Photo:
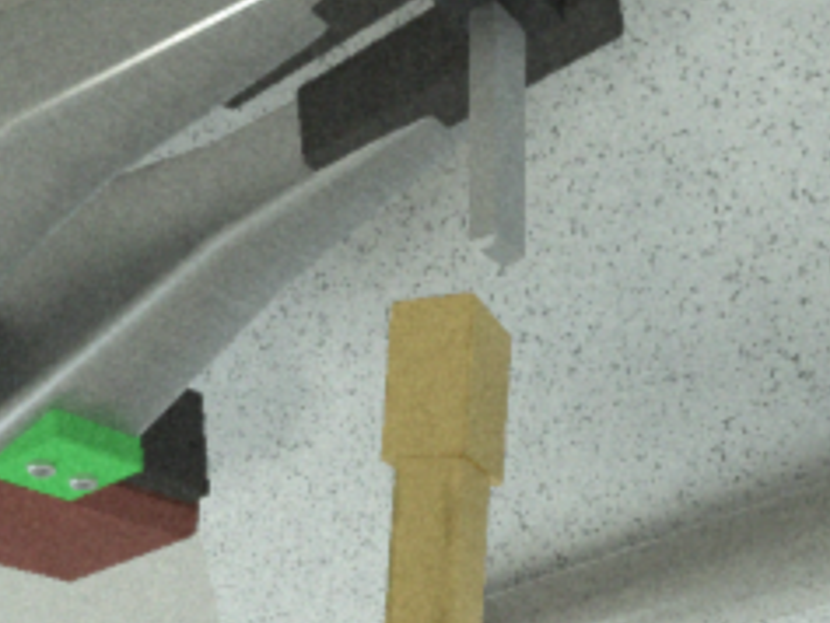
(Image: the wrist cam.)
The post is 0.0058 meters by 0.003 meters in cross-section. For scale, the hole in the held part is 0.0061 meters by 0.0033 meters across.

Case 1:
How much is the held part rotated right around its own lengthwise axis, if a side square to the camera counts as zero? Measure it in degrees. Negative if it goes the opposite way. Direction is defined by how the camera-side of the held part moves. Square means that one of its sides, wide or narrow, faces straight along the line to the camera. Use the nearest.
-22

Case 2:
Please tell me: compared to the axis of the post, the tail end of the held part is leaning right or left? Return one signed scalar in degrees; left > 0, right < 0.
3

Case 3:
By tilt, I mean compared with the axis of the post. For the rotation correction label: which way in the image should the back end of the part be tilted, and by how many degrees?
Right, 3°

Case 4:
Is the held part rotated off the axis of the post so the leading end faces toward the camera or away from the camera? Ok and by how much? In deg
2° toward

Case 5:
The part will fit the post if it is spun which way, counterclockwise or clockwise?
counterclockwise

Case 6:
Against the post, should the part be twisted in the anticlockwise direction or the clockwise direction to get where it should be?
anticlockwise

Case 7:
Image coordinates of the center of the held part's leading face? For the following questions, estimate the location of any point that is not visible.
[452, 318]

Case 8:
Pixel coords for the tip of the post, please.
[497, 256]

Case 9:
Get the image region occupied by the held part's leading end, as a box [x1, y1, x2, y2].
[388, 289, 513, 344]

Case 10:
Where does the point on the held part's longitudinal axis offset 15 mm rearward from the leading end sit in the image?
[443, 472]

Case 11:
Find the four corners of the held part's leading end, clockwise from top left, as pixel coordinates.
[388, 300], [475, 289], [513, 335], [433, 344]

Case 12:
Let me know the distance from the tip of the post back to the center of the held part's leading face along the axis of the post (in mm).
6.8

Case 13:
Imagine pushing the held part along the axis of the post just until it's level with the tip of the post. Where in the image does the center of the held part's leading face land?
[453, 250]
